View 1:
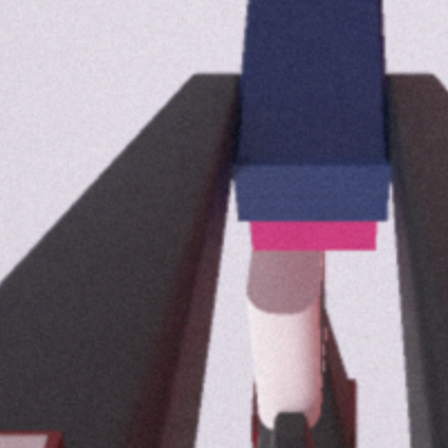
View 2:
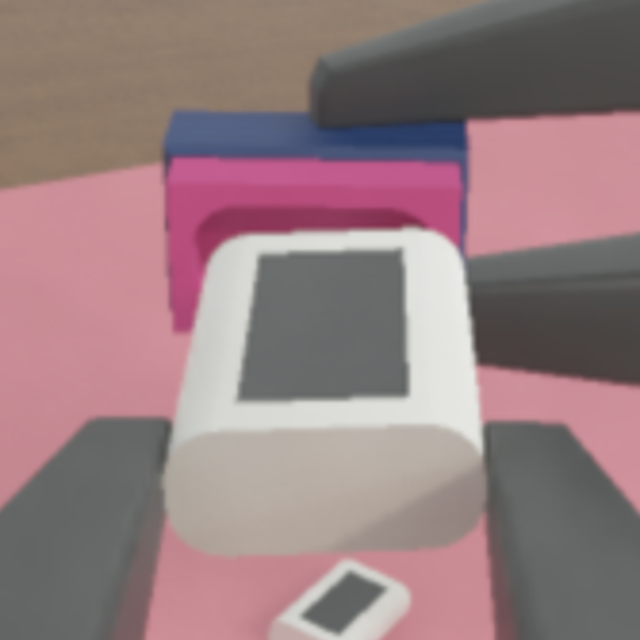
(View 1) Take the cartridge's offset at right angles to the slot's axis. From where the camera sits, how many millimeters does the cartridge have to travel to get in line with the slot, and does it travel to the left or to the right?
5.7 mm, to the right
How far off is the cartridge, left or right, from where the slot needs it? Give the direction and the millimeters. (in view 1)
5.7 mm left
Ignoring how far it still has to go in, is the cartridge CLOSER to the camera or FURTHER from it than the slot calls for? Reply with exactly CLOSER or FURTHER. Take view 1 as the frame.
CLOSER
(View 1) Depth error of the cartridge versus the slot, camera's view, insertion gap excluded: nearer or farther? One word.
nearer
